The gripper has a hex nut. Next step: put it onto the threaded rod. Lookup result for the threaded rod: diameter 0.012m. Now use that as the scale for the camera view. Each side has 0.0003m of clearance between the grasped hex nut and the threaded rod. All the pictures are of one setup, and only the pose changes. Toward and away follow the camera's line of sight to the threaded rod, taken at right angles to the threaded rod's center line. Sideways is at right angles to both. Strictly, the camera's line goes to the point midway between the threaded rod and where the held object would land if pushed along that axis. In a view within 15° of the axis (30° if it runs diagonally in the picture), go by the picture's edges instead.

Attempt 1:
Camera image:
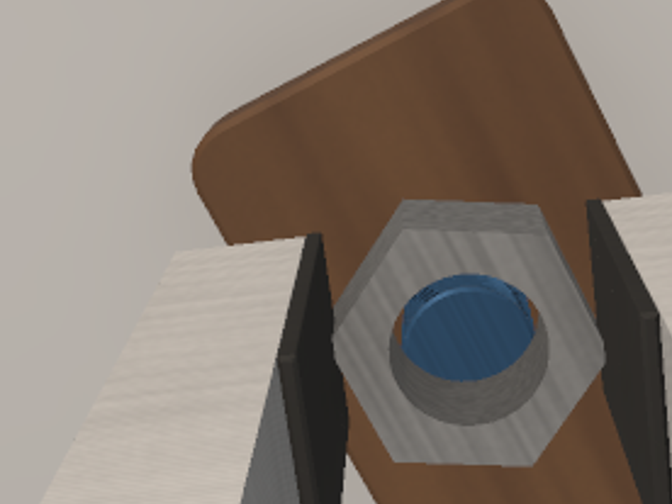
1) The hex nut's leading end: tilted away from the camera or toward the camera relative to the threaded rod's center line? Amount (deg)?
toward, 2.0°
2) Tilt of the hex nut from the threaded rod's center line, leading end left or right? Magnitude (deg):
left, 0.2°

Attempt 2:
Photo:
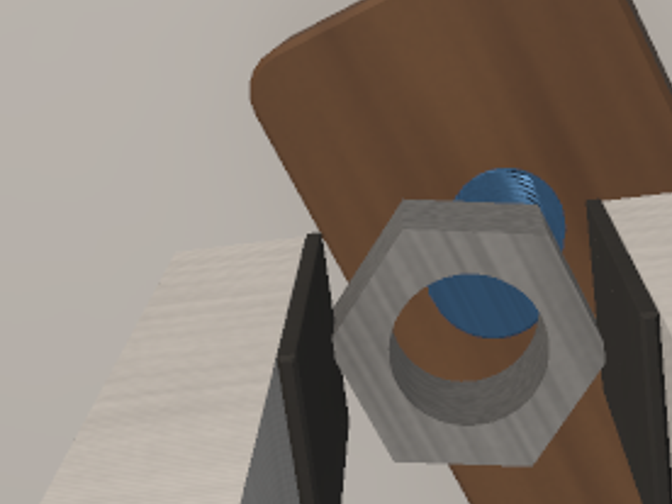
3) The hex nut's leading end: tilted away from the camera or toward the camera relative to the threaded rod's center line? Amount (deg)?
away, 3.9°
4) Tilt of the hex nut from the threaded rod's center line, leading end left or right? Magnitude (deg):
left, 7.3°

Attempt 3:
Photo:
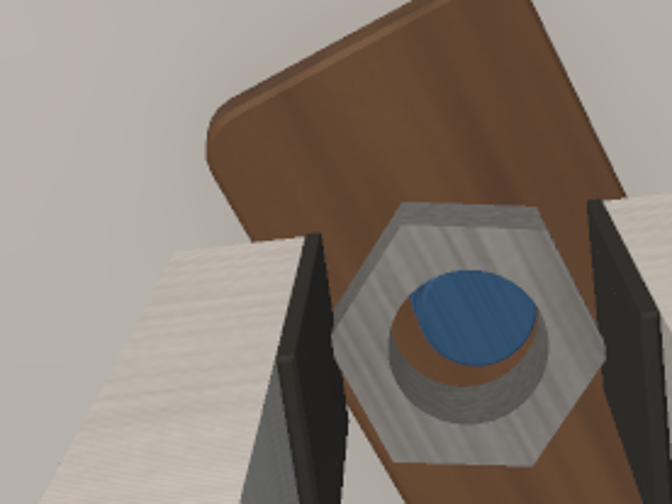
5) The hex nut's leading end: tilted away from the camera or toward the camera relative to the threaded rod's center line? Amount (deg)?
away, 5.0°
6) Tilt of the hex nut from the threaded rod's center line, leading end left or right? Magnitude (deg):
right, 4.2°

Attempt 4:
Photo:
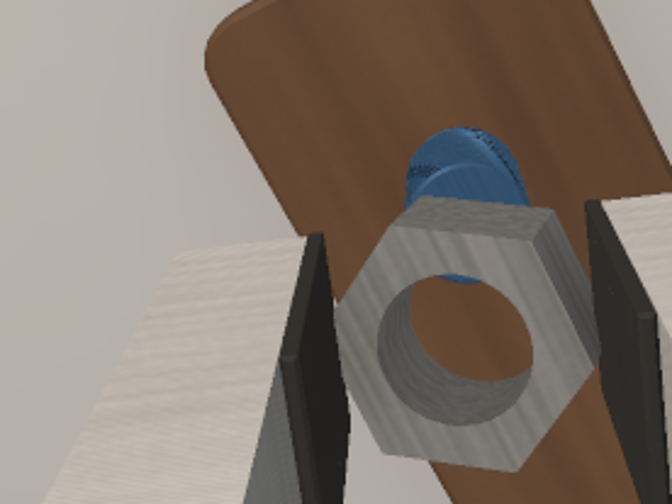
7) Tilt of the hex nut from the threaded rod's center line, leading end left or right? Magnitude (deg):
right, 14.9°

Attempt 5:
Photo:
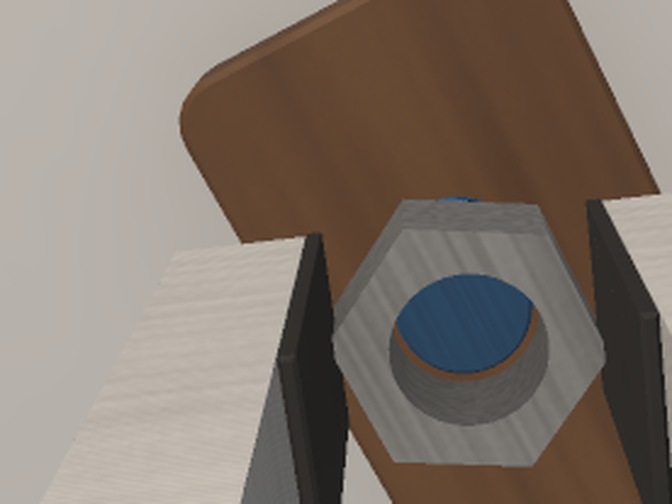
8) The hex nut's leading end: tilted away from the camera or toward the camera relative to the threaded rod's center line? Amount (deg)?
0.0°
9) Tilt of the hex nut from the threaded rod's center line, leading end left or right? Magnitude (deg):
0.0°

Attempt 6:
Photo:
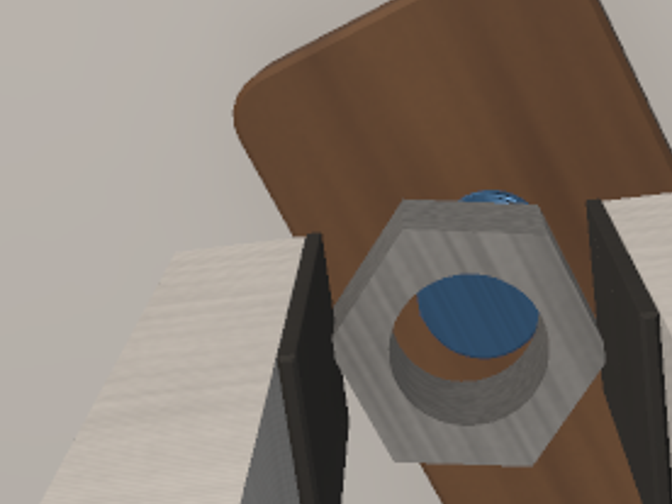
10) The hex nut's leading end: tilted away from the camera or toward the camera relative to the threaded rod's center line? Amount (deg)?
away, 1.5°
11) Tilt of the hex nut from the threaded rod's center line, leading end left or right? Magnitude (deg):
left, 5.5°
